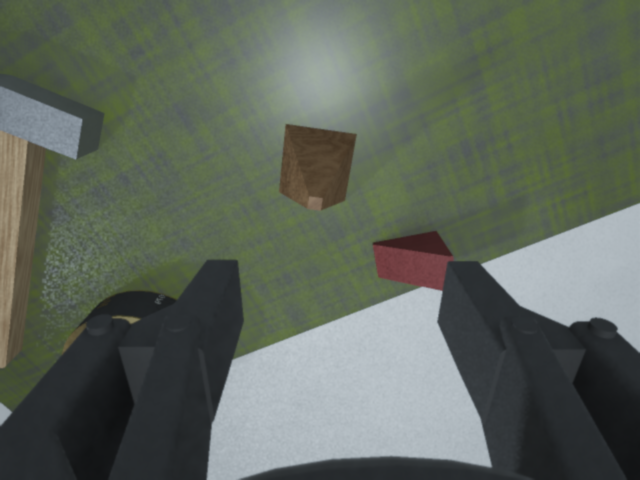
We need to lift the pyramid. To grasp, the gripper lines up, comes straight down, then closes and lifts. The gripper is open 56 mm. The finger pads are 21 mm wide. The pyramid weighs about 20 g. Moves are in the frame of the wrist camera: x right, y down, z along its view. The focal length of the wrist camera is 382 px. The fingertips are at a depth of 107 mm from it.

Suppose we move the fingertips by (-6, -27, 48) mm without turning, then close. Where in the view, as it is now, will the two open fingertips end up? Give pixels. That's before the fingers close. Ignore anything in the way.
(249, 210) and (387, 211)

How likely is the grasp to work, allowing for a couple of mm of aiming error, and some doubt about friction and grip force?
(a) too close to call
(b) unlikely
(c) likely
a
